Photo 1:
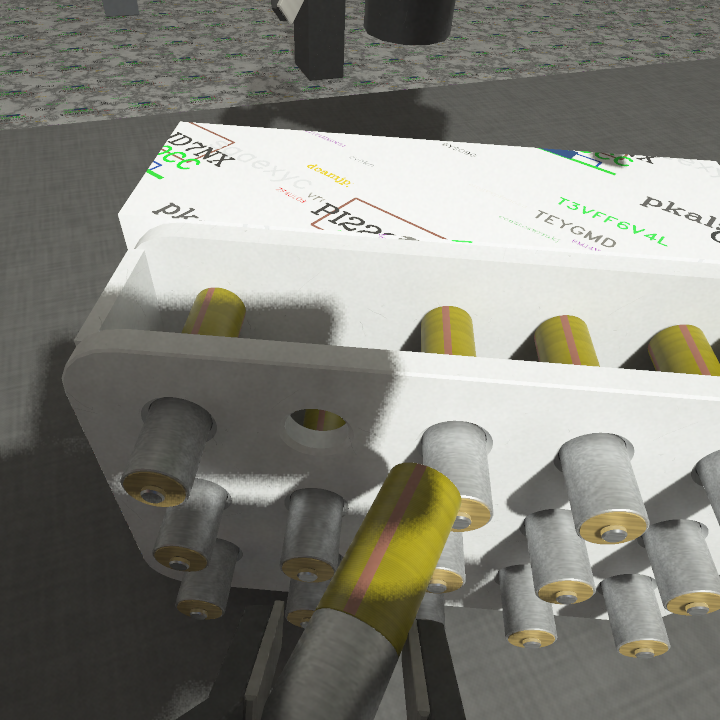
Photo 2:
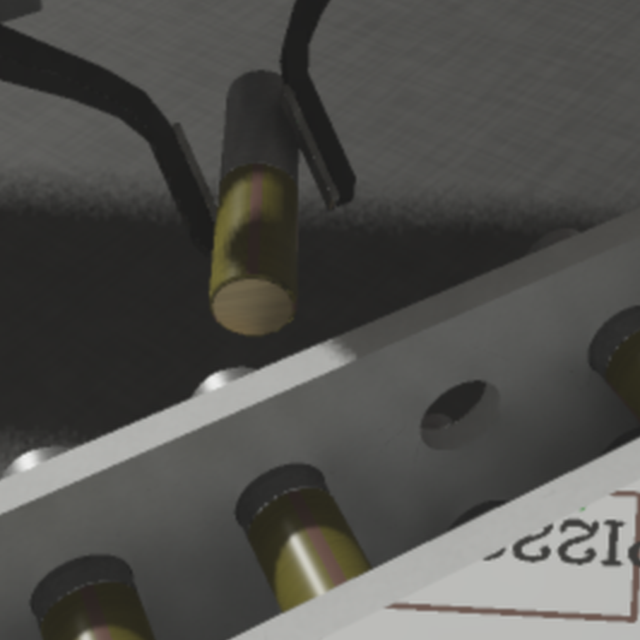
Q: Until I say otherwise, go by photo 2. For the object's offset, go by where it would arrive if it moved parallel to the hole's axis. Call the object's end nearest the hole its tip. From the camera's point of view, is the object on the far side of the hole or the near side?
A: The near side
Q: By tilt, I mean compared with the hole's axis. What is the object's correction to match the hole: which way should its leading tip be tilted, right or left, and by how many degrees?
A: Right, 22 degrees
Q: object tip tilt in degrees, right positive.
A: -22
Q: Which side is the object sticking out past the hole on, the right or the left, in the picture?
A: left
